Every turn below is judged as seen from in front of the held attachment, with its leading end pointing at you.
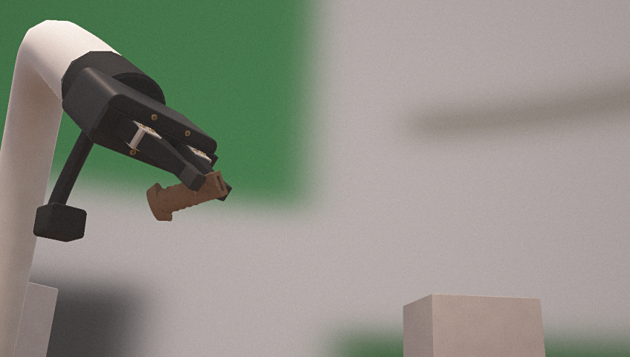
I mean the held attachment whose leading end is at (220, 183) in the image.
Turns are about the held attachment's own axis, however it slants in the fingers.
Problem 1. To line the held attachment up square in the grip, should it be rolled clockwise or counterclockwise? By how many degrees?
Clockwise, 31°
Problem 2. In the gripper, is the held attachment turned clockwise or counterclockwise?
Counterclockwise
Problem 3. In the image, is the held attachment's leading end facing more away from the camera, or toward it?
Toward
